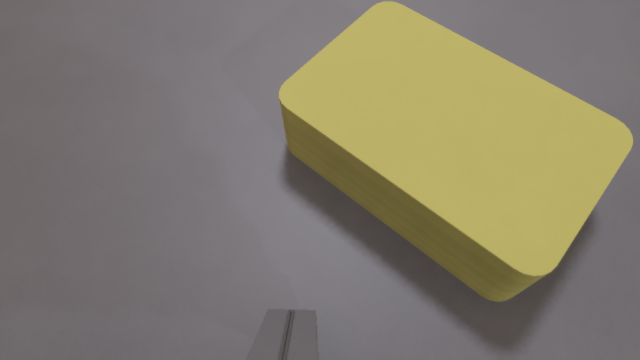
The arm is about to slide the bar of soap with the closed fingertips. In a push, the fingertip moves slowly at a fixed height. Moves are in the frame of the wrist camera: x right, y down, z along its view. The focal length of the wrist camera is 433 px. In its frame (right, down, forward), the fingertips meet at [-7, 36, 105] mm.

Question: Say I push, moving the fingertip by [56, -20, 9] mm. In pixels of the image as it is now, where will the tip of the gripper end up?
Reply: [506, 241]

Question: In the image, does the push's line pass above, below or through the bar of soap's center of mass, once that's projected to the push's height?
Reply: Below it

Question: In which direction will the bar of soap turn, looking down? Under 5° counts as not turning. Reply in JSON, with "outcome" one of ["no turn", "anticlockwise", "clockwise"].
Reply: {"outcome": "anticlockwise"}
